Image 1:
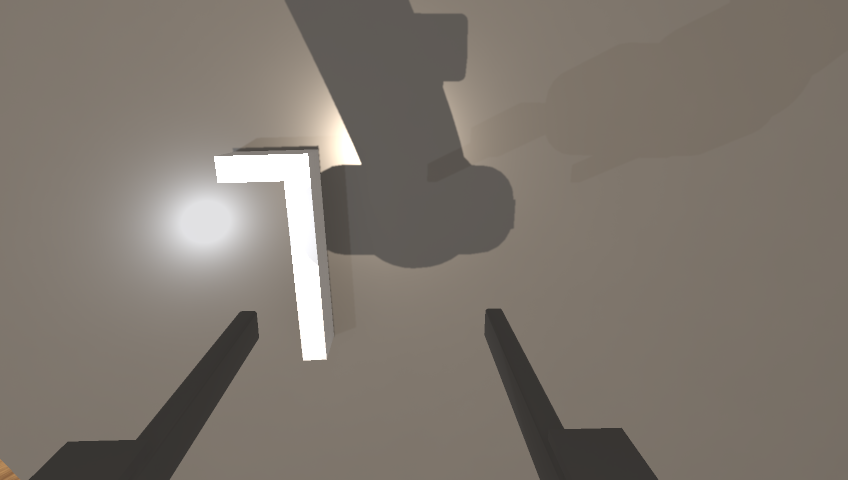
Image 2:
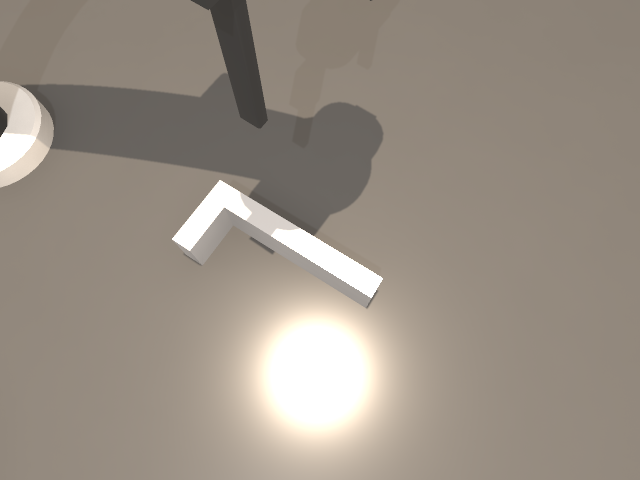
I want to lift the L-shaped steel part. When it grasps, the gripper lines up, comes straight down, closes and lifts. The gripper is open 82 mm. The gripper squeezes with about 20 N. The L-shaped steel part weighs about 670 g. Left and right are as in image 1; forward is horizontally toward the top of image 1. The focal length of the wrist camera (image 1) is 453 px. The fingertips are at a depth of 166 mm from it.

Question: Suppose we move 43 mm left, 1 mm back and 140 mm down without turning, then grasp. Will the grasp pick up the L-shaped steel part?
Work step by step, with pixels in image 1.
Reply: Open fingertips: [256, 232] and [381, 232]
Their height above the table: 5 mm
Way in: clear.
The fingers overlap it by 28 mm from their tips.
Width at the pads: 15 mm
Once gripped, the pads press on it head-on.
Weight: about 670 g
Center of mass: [299, 236], 6 mm horizontally from the middle of where it's gripped
The pads can hold that.
Answer: Yes.

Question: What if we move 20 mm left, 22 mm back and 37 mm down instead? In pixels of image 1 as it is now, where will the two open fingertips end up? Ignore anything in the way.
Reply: [242, 332] and [423, 330]

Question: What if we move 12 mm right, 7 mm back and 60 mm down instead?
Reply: [321, 281] and [485, 280]

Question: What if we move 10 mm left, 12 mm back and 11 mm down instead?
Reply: [243, 339] and [452, 336]

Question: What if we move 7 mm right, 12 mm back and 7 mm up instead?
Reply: [275, 363] and [504, 359]

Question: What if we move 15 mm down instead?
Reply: [270, 306] and [477, 304]

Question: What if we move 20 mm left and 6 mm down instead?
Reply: [210, 318] and [430, 315]

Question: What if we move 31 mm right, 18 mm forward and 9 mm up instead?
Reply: [341, 283] and [581, 282]

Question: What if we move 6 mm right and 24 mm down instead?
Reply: [292, 297] and [488, 295]
